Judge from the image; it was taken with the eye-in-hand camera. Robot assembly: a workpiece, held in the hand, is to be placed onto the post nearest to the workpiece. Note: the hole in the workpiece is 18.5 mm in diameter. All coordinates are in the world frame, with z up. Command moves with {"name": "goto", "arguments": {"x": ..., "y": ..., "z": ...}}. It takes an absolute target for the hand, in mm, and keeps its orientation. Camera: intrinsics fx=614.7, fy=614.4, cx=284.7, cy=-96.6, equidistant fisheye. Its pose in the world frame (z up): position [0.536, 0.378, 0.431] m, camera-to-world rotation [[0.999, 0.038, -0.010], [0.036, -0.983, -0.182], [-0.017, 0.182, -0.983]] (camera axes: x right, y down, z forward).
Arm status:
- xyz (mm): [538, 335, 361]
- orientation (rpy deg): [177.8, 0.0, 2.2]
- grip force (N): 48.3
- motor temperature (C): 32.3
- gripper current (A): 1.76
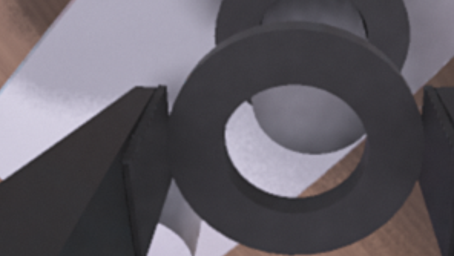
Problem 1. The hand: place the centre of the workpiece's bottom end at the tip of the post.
{"name": "goto", "arguments": {"x": 541, "y": 339, "z": 358}}
